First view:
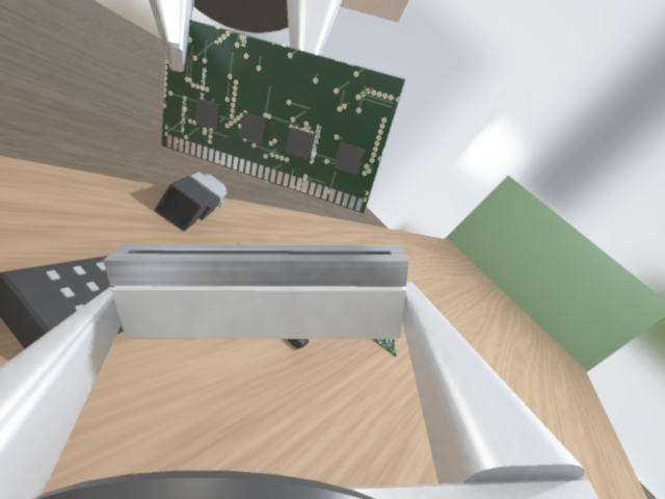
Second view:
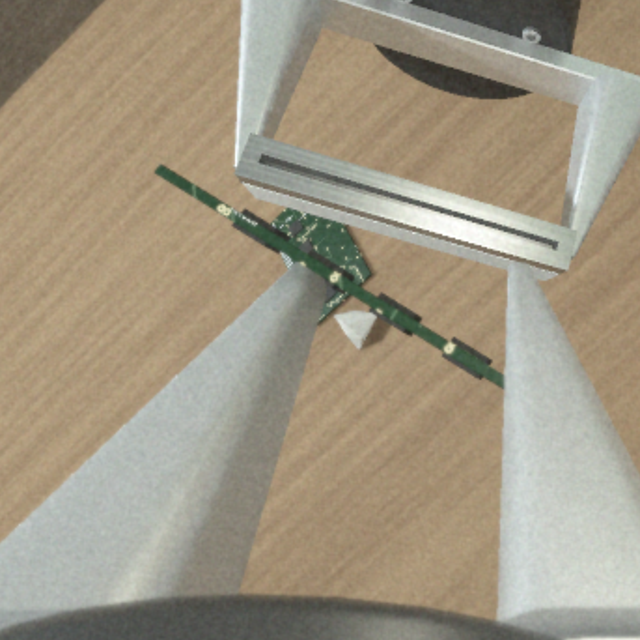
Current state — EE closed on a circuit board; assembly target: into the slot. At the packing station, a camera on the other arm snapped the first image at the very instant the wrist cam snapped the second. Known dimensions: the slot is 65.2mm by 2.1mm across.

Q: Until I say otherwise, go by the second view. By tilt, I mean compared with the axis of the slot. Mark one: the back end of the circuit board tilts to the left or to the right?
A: left
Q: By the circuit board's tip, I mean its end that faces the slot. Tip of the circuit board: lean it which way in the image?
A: Left
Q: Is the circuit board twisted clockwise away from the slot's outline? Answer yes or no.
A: Yes
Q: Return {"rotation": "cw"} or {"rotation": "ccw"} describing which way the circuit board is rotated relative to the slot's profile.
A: {"rotation": "cw"}
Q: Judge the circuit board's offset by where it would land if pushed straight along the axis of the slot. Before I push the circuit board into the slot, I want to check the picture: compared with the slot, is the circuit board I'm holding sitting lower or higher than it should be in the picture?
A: lower
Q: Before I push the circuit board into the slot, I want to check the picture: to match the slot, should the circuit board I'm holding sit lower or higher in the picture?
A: higher
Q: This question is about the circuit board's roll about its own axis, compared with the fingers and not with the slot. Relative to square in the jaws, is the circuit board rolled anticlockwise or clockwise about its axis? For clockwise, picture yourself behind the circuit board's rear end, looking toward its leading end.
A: clockwise
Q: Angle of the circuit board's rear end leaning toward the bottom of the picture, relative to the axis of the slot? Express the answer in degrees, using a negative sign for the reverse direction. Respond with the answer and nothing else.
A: -4
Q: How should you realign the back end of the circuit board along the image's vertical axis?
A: Tilt it down
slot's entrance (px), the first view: (260, 252)
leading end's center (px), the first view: (259, 178)
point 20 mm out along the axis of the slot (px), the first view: (253, 172)
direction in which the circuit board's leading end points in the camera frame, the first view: [-0.24, 0.87, 0.43]
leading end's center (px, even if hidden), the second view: (395, 313)
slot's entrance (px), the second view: (413, 203)
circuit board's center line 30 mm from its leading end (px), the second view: (350, 287)
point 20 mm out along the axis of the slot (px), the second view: (417, 181)
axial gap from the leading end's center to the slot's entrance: 13 mm
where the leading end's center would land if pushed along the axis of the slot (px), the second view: (395, 316)
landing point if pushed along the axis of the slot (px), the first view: (262, 218)
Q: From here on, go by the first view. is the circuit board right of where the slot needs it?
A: yes
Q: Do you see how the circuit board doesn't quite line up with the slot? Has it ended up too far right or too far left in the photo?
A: It's ended up too far right.
